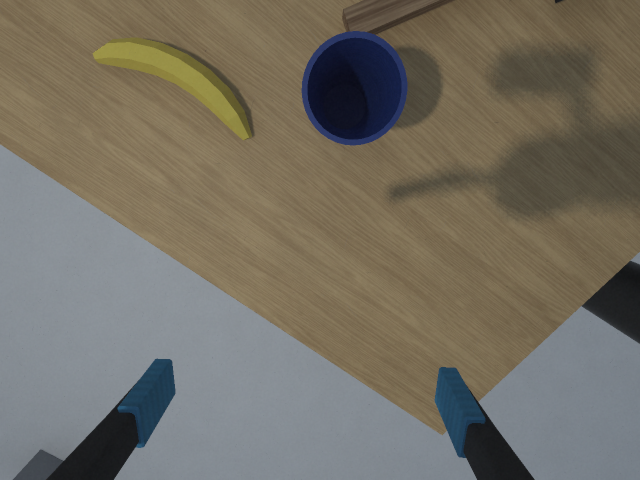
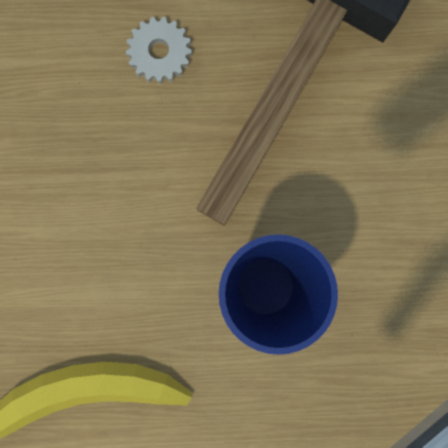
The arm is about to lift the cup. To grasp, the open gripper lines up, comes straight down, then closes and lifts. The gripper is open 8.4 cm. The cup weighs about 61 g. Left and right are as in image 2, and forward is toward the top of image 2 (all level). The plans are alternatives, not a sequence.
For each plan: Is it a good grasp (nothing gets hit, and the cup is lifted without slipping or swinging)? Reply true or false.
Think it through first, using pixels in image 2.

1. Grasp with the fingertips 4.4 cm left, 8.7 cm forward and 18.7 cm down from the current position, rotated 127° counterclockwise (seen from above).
Open fingertips: [209, 284] and [341, 320]
Their height above the table: 5.6 cm
Way in: clear.
The fingers overlap it by 5.5 cm from their tips.
Width at the pads: 5.8 cm
Once gripped, the pads press on it about 5° from head-on.
Weight: about 61 g
Center of mass: [270, 289], 0.7 cm horizontally from the middle of where it's gripped
The pads can hold that.
Answer: true

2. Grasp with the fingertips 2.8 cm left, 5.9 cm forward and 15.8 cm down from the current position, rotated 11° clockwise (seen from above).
Open fingertips: [241, 388] and [372, 322]
Their height above the table: 8.5 cm
Way in: clear.
Between the pads: nothing. They close 0.3 cm to the side of it.
Answer: false
